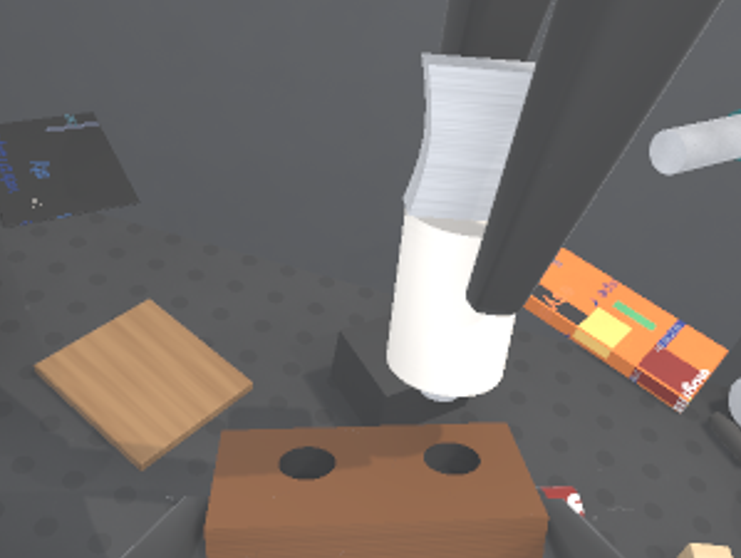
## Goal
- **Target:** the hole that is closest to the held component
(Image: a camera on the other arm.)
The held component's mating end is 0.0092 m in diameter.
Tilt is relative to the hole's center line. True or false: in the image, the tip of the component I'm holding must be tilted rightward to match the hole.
True
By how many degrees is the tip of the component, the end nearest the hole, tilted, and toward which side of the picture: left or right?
6° to the left
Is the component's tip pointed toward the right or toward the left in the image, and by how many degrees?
Toward the left, 6°
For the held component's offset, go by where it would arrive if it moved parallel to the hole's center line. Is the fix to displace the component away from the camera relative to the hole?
No
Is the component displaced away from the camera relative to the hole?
Yes
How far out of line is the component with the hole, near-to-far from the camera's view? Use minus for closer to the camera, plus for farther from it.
+7.2 mm
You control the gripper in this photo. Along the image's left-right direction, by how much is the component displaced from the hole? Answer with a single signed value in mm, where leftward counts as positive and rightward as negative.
+3.0 mm
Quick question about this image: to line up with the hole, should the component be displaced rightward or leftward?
It should be displaced rightward.
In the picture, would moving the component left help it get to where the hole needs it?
No
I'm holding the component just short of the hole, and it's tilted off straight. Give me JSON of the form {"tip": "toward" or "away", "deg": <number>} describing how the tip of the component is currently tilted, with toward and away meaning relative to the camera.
{"tip": "away", "deg": 5}
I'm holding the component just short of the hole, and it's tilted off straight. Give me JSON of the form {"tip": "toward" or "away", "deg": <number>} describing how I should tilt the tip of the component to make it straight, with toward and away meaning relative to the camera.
{"tip": "toward", "deg": 5}
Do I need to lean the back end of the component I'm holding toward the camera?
No.
